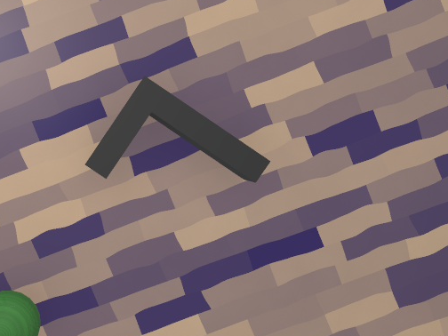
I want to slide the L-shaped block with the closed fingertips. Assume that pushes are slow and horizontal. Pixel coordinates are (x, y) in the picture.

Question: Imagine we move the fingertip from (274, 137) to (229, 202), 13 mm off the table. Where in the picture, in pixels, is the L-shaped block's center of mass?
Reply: (169, 133)

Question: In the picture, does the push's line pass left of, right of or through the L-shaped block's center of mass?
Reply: Right of it

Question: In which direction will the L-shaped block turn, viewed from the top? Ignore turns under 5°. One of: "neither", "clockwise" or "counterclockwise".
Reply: clockwise
